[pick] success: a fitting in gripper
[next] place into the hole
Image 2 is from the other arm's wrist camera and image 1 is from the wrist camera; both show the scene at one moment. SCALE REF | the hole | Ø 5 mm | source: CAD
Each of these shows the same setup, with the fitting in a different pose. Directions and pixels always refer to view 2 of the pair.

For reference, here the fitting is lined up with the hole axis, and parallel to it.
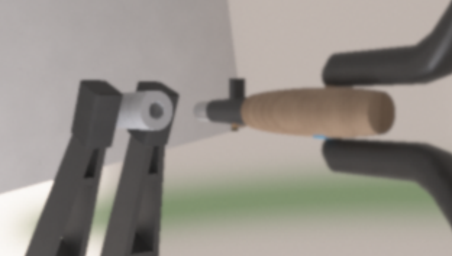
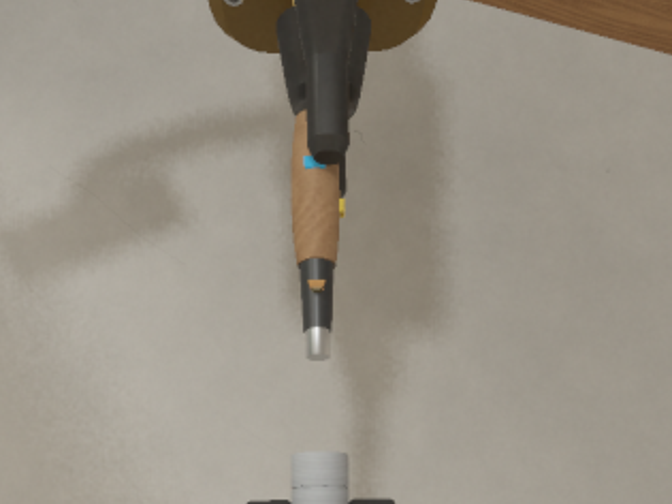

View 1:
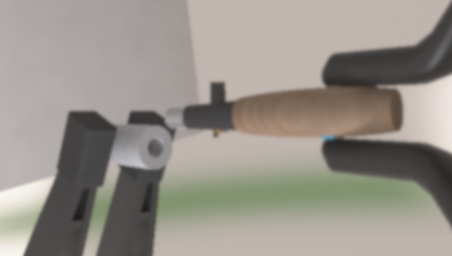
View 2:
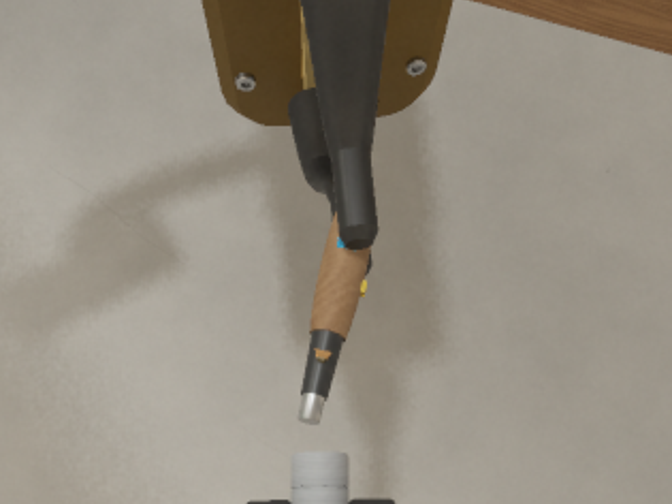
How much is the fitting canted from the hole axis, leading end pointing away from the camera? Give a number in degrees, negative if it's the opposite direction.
-2
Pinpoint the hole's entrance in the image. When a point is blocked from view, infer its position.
(319, 455)
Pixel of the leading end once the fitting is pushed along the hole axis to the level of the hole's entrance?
(308, 461)
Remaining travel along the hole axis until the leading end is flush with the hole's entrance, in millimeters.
8.3 mm
